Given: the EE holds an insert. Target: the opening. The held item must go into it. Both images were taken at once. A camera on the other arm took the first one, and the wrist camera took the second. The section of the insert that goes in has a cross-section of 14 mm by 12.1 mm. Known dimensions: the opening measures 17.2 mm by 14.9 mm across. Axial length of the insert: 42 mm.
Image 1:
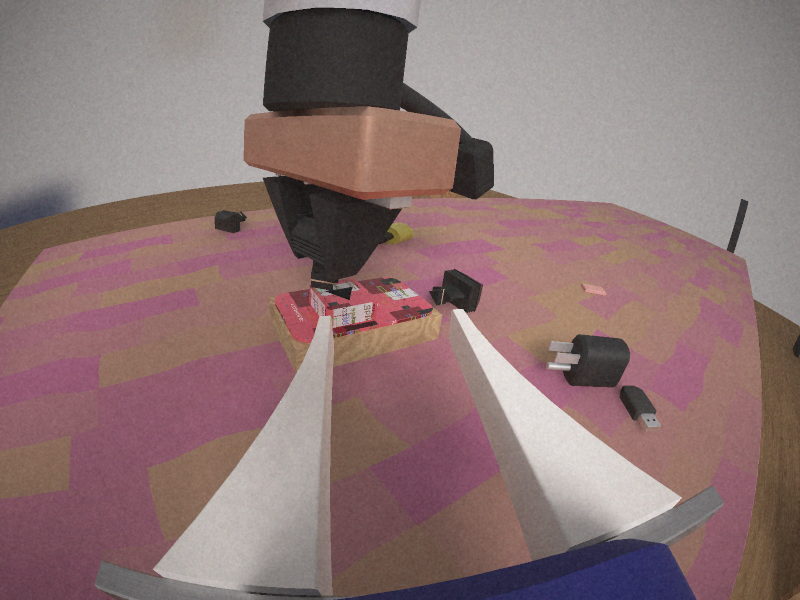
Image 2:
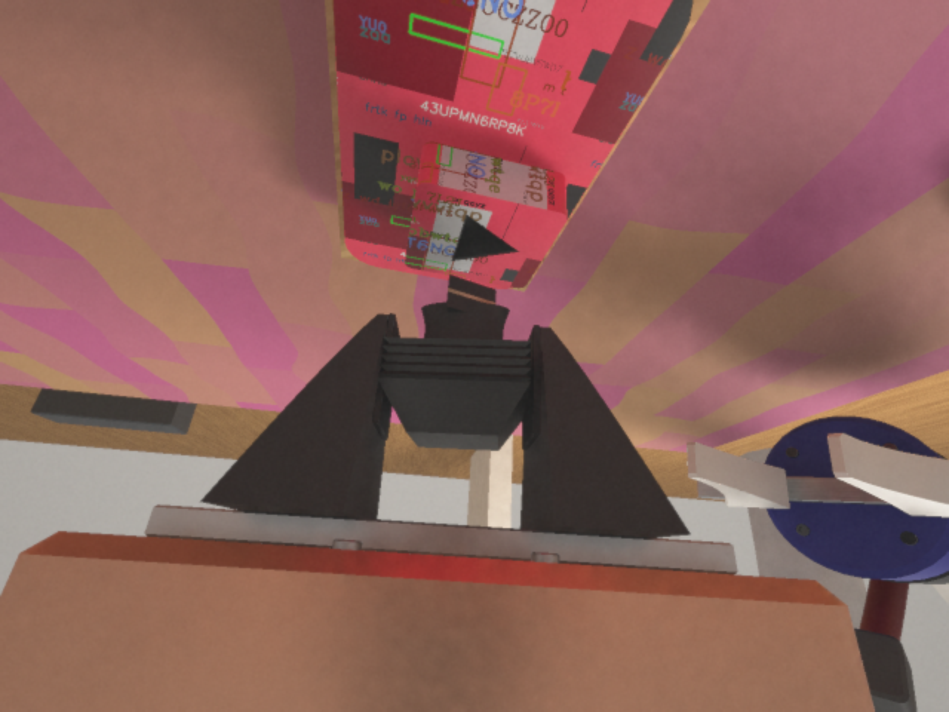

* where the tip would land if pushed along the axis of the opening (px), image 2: [468, 270]
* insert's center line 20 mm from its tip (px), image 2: [461, 355]
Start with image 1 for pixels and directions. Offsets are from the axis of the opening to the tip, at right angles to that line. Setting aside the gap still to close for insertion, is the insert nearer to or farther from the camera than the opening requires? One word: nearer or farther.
nearer
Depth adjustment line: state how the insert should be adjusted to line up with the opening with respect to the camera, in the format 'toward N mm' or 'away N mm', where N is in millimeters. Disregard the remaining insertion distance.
away 4.5 mm
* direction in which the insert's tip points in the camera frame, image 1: [-0.10, 0.88, 0.46]
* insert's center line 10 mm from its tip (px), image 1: [324, 271]
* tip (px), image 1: [324, 286]
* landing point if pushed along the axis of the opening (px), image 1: [324, 295]
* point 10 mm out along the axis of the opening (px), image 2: [476, 276]
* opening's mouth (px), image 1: [342, 292]
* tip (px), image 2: [467, 288]
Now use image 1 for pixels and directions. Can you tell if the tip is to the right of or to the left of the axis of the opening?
left
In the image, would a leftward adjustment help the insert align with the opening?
No
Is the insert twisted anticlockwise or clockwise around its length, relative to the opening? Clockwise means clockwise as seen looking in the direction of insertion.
anticlockwise
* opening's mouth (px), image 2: [479, 243]
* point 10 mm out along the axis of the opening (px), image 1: [342, 277]
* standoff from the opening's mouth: 6.2 mm
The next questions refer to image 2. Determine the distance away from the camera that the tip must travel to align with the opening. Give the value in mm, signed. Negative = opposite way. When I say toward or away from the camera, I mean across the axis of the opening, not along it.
-11.7
